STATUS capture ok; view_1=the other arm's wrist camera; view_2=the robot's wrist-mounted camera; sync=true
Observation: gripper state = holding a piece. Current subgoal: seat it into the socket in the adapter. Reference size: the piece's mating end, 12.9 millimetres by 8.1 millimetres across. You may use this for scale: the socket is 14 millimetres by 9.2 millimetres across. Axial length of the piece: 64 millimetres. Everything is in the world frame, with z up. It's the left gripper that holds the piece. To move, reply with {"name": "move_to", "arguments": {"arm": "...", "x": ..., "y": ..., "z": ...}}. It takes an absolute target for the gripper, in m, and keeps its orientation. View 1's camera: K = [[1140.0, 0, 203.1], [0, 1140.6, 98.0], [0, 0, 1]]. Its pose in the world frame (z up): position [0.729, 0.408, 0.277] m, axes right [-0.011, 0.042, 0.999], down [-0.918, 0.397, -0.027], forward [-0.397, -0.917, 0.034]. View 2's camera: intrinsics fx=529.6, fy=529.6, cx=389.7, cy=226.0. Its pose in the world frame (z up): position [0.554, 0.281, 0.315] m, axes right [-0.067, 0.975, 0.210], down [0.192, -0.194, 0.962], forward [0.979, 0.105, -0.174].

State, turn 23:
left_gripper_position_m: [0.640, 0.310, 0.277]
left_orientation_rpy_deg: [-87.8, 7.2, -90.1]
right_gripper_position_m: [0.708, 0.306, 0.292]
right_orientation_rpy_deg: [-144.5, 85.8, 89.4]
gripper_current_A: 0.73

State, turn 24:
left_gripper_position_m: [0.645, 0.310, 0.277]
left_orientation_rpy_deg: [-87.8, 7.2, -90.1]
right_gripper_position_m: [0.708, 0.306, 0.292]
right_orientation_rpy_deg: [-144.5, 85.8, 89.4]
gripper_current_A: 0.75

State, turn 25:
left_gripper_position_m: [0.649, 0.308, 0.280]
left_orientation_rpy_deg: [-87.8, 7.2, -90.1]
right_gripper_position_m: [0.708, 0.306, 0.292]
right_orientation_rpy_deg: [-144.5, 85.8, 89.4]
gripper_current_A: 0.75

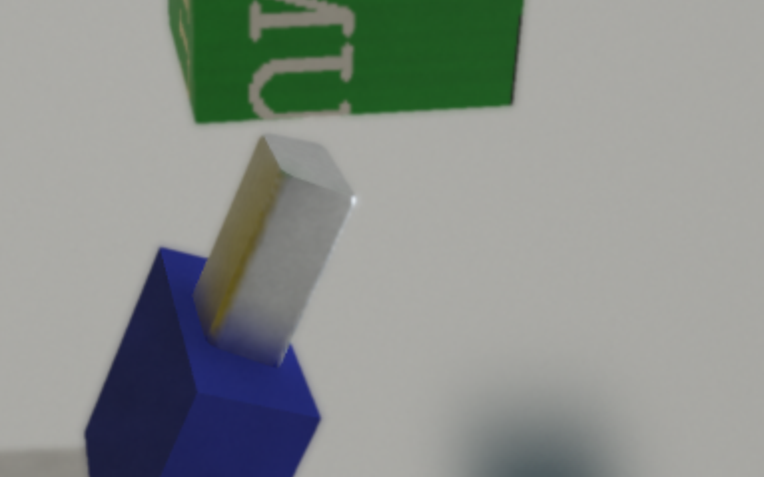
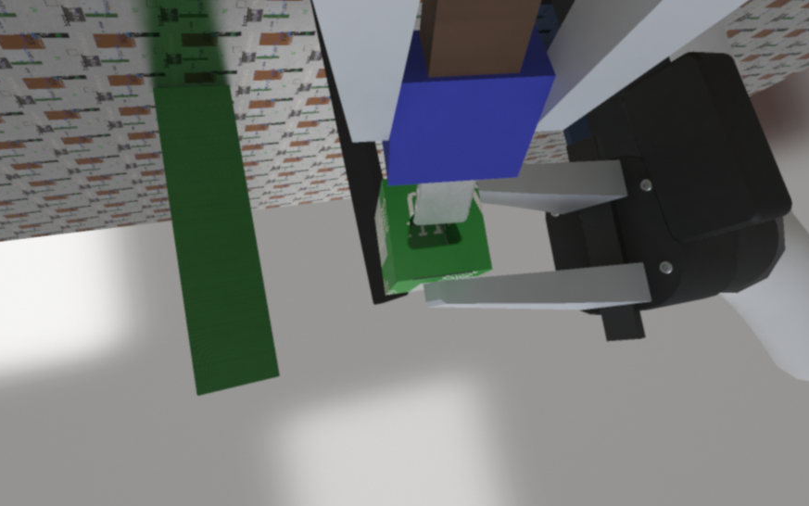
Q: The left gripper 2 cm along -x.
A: {"name": "move_to", "arguments": {"arm": "left", "x": 0.629, "y": 0.308, "z": 0.280}}
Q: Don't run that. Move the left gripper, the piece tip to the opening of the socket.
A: {"name": "move_to", "arguments": {"arm": "left", "x": 0.660, "y": 0.308, "z": 0.282}}
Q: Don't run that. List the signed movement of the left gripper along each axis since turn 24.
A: [0.004, -0.002, 0.003]
